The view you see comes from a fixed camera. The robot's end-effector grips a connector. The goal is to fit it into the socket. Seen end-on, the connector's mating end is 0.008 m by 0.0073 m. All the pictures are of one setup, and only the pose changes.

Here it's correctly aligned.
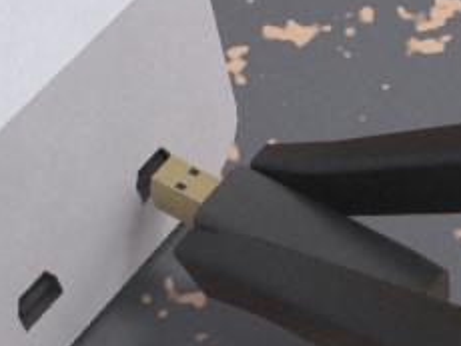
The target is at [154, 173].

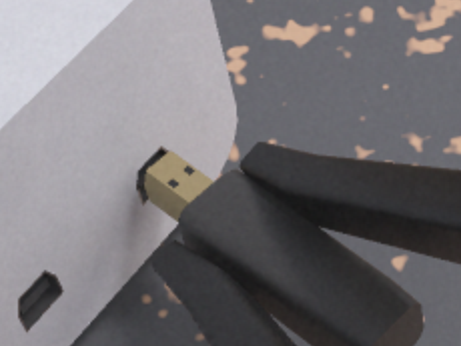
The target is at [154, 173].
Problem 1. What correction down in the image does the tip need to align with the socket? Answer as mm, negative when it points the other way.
0.6

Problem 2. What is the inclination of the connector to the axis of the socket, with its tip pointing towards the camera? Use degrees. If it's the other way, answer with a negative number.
-3.7

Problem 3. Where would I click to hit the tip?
[161, 172]

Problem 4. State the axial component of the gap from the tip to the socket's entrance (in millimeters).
2.1

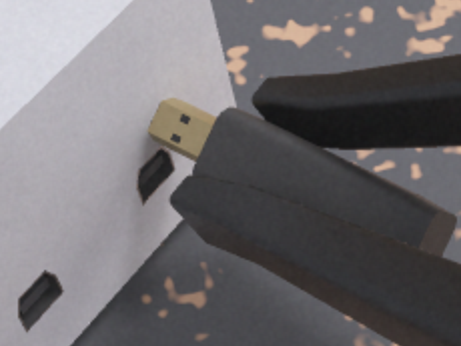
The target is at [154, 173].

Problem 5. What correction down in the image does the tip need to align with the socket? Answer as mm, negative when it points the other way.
8.9

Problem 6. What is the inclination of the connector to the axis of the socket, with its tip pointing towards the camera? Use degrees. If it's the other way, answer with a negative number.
-0.2

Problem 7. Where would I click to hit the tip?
[164, 119]

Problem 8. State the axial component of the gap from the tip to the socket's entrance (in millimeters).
0.2

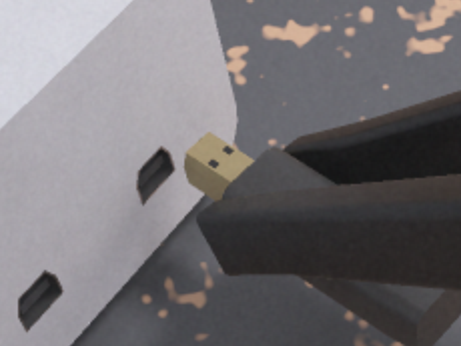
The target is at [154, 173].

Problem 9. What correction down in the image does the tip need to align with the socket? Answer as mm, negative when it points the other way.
6.3

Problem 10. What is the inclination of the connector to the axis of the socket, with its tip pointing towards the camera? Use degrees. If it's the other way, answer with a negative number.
-3.0

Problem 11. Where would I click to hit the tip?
[200, 154]

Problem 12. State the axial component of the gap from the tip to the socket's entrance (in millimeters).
5.9

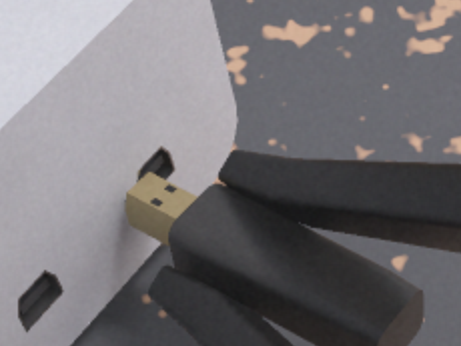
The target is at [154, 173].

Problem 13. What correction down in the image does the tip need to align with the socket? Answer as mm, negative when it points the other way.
-4.5

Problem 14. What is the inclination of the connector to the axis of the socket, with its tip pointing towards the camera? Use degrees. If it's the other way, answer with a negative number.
-0.2

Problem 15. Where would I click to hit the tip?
[140, 195]

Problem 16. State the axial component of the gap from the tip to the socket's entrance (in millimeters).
0.3

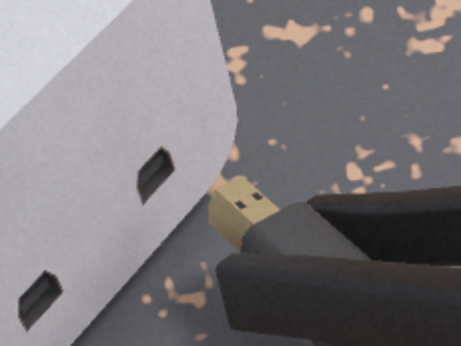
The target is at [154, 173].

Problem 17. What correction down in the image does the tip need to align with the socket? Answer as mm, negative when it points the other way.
2.0

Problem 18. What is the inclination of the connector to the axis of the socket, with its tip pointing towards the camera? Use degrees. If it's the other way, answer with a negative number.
-6.7

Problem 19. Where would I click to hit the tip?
[226, 197]

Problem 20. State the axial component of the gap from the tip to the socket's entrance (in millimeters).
12.1

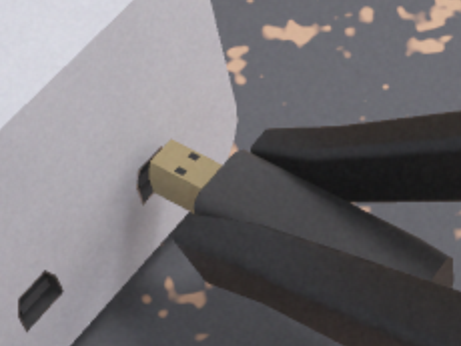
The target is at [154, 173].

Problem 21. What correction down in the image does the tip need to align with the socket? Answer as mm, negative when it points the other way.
2.2

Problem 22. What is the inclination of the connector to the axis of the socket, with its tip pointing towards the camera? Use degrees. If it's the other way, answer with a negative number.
1.3

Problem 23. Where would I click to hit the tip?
[163, 162]

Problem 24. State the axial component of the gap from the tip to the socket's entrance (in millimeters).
2.9

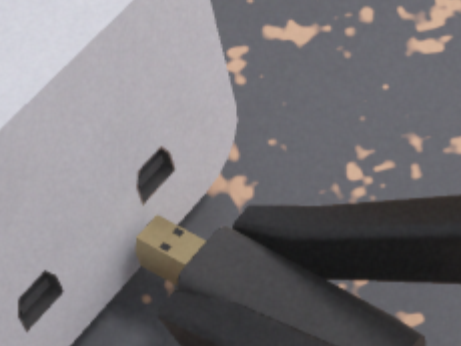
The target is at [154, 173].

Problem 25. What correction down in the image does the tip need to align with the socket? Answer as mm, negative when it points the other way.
-10.0

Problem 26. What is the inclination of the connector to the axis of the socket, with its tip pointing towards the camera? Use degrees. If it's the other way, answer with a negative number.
0.8

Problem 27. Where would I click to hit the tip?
[149, 236]

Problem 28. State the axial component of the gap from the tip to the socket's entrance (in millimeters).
1.3
